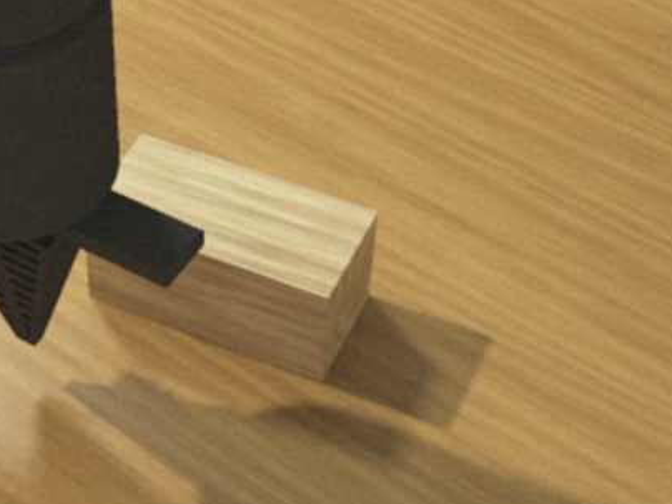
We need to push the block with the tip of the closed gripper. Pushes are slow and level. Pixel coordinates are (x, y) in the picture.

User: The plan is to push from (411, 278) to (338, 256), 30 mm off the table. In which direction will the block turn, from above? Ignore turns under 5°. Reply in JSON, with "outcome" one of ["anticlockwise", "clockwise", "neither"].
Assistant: {"outcome": "neither"}
